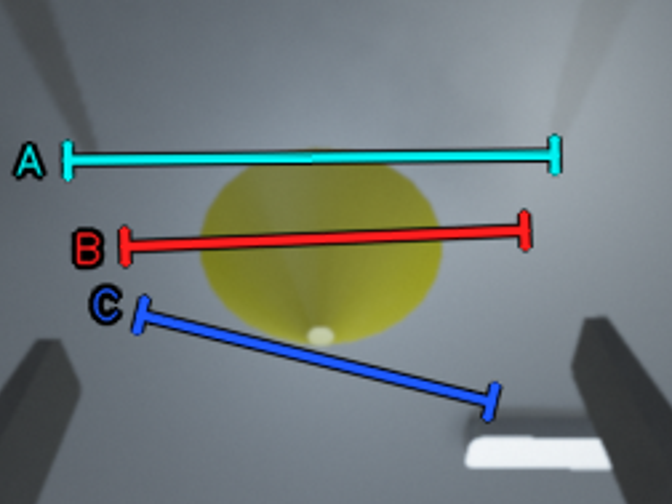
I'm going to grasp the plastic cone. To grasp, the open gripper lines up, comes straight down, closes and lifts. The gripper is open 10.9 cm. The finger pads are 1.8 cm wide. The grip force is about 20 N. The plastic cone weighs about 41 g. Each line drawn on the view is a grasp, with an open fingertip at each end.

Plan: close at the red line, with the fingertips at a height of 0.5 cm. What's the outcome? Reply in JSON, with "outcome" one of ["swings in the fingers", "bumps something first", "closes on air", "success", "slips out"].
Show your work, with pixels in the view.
Open fingertips: (125, 246) and (524, 230)
Way in: clear.
The fingers overlap it by 2.8 cm from their tips.
They meet a corner or a slope.
That's too steep for friction to hold.
Answer: {"outcome": "slips out"}
